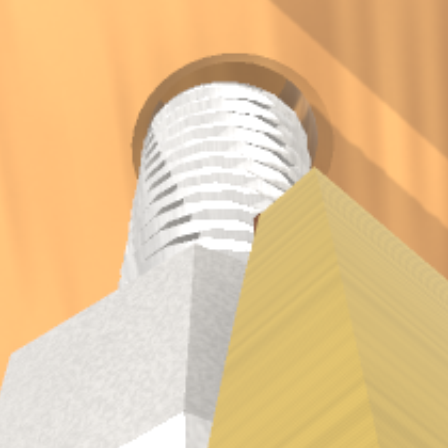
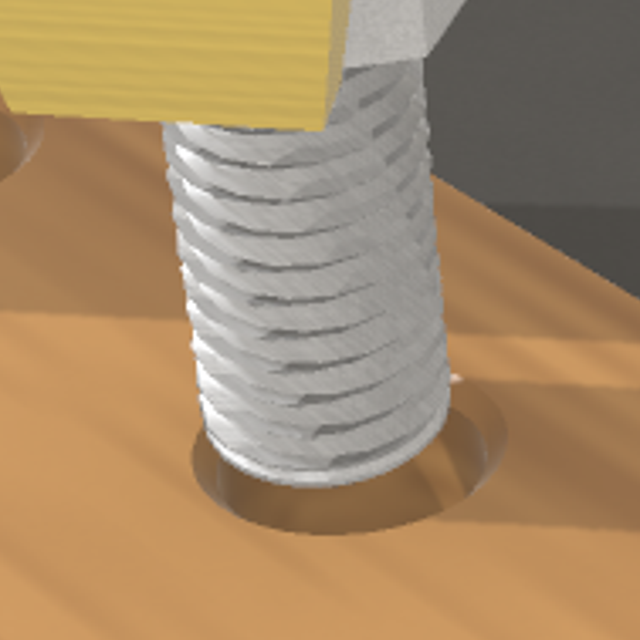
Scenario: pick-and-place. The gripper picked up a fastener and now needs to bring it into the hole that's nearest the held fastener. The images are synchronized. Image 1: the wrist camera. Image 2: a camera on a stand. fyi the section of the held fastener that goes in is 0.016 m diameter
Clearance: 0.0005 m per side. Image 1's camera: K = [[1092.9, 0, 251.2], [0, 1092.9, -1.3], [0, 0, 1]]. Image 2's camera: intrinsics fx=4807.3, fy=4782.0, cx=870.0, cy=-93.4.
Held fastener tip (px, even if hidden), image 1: (225, 151)
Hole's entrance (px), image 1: (233, 148)
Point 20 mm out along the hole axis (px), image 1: (250, 253)
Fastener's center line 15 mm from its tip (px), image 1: (223, 245)
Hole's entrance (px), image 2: (350, 444)
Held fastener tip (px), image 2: (327, 410)
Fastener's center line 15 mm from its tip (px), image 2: (306, 222)
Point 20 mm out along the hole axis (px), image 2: (326, 170)
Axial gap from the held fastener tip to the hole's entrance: 2.5 mm
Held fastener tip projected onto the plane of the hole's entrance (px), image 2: (330, 444)
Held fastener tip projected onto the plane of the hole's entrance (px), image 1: (223, 140)

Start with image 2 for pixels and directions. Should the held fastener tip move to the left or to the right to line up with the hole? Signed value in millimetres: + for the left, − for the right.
-1.2

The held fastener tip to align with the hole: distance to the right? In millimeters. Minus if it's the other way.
1.2

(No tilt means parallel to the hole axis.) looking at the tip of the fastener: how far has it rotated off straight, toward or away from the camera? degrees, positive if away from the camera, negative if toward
+6.9°

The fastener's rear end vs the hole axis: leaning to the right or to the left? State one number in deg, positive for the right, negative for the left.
-1.1

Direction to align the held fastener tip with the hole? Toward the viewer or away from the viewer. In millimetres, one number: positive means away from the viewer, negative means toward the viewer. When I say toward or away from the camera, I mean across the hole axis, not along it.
-0.3

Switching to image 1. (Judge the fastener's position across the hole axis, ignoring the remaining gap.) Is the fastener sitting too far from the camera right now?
No
